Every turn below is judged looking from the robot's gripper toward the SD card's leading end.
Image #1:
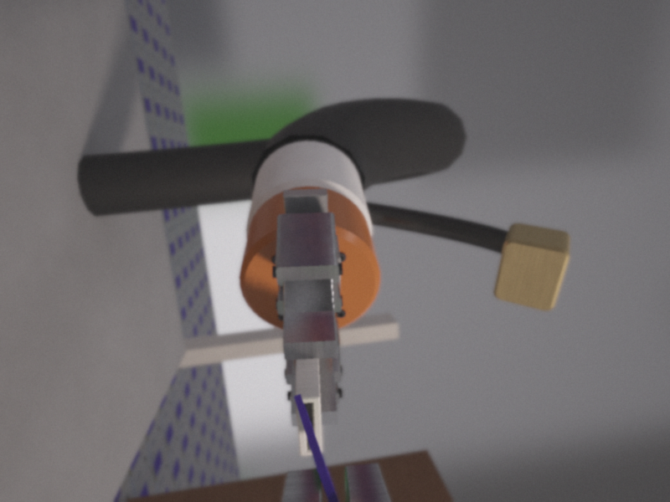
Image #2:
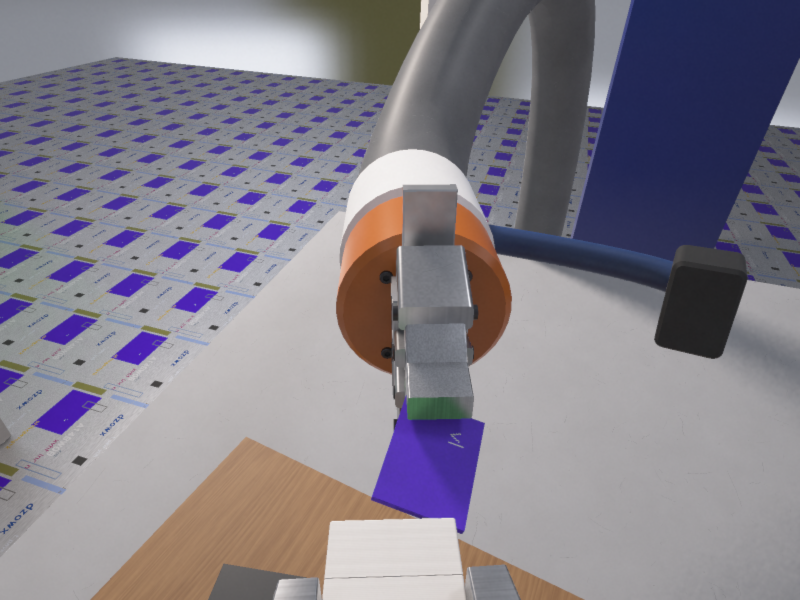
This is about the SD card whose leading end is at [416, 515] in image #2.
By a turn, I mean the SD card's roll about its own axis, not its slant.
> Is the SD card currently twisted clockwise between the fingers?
no
